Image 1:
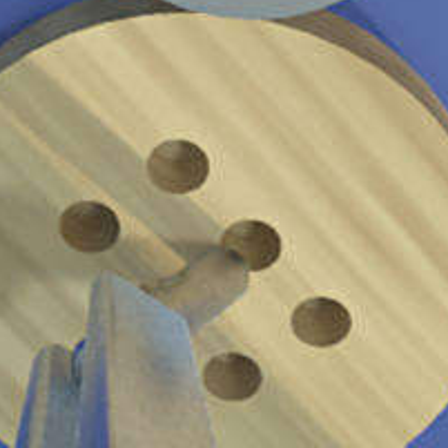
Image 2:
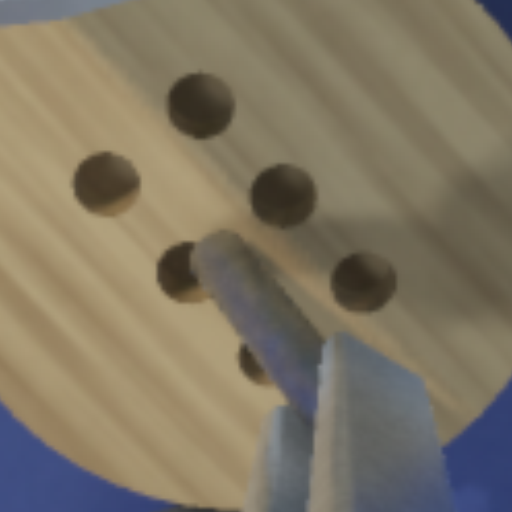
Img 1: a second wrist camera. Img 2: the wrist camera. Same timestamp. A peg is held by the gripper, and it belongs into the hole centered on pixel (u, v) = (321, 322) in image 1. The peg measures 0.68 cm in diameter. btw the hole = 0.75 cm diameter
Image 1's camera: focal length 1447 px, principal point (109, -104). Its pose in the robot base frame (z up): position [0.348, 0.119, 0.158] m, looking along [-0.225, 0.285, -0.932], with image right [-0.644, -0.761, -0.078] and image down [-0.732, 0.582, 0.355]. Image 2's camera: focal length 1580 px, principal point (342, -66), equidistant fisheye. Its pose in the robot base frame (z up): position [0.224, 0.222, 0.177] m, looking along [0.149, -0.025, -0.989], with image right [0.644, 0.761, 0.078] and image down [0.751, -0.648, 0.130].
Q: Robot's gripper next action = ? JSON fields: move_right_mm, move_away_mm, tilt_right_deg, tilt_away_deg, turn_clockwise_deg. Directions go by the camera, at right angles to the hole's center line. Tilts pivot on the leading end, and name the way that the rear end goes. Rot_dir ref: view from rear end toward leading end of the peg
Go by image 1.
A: {"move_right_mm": 11.2, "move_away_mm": 8.5, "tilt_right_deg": 22, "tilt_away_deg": 18, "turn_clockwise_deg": 0}
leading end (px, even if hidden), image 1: (226, 272)
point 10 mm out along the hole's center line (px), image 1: (326, 376)
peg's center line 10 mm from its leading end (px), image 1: (192, 297)
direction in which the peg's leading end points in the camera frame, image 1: [0.46, -0.07, 0.89]
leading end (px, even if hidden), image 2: (214, 252)
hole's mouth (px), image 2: (106, 184)
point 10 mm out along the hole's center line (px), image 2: (100, 211)
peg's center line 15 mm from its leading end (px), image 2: (272, 326)
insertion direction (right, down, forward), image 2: [-0.08, -0.13, 0.99]
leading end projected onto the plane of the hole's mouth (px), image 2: (214, 248)
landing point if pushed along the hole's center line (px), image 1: (226, 265)
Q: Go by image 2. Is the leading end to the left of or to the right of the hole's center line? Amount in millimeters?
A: 13 mm right
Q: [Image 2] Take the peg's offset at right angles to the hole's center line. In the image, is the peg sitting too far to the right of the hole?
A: Yes
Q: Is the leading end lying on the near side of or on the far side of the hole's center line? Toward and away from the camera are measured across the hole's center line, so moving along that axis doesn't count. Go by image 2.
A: far side
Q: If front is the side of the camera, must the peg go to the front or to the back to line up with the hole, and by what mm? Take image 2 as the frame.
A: To the front, 6 mm.
